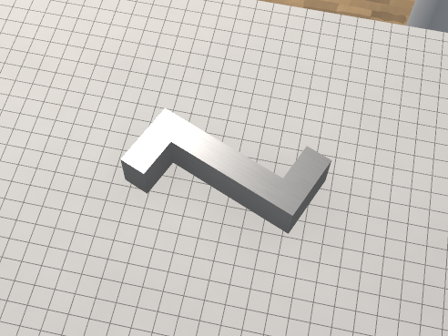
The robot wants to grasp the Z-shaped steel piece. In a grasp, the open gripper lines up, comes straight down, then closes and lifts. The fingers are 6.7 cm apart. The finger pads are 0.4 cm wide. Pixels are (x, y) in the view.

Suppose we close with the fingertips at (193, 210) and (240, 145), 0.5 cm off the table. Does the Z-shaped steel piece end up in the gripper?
Yes
